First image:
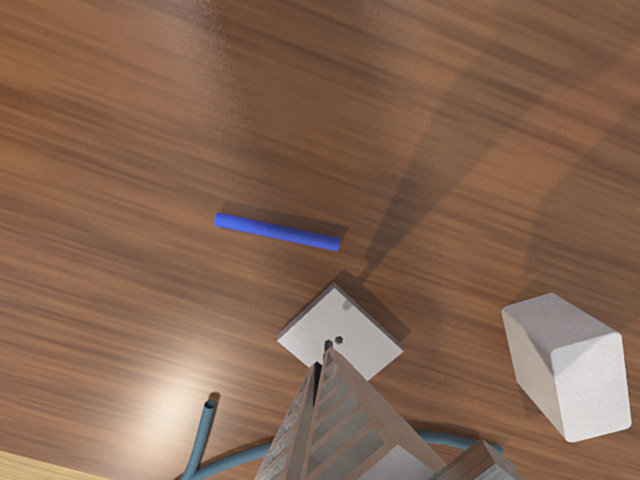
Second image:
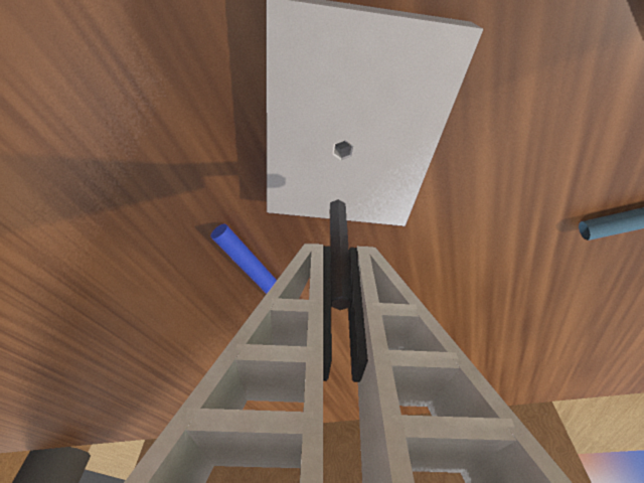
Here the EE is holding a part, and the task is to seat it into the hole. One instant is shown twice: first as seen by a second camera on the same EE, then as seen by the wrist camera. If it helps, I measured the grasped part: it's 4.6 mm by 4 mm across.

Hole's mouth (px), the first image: (339, 340)
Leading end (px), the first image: (328, 343)
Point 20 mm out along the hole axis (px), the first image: (341, 364)
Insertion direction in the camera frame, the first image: [0.01, -0.27, 0.96]
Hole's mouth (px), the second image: (342, 150)
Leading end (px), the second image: (337, 205)
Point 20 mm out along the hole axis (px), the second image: (346, 194)
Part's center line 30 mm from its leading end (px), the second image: (341, 304)
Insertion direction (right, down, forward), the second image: [0.01, -0.69, 0.72]
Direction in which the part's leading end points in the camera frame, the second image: [0.01, -0.69, 0.72]
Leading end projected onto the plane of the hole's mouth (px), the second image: (336, 178)
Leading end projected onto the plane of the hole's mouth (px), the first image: (328, 329)

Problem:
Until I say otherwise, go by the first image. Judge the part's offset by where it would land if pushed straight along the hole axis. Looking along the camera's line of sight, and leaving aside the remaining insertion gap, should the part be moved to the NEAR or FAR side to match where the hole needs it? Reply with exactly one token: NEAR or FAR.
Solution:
FAR

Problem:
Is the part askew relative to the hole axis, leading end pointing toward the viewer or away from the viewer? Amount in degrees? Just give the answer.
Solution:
0 degrees

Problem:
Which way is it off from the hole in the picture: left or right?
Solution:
Left

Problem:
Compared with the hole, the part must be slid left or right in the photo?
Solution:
Right

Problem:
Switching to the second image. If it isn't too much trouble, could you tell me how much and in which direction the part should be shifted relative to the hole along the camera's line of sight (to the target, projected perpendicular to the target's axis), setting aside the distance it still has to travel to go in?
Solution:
8.6 mm toward the camera

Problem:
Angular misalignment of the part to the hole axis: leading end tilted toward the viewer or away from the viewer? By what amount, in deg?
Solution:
0 degrees
